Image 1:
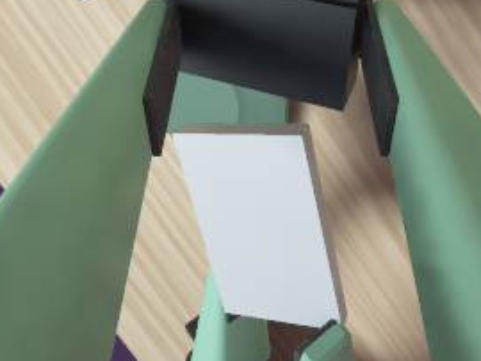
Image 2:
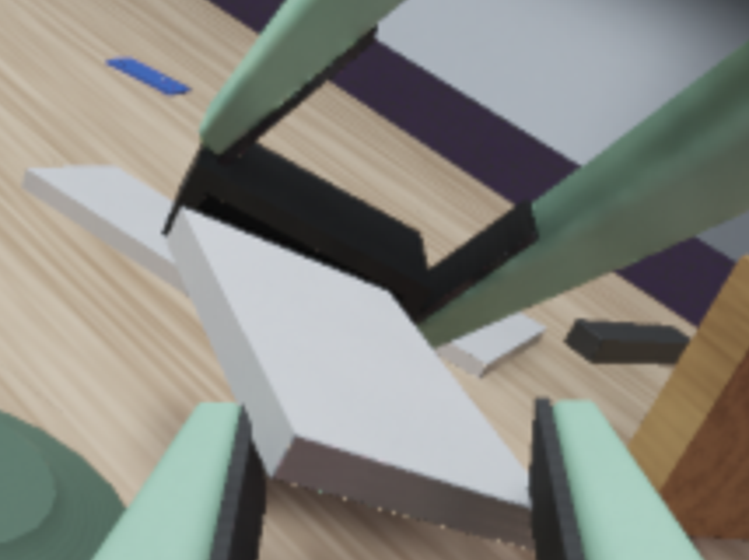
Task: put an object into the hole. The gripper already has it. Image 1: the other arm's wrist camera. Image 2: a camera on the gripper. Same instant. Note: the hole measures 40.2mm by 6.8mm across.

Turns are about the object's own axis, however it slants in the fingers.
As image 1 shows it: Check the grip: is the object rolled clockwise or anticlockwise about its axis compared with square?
anticlockwise
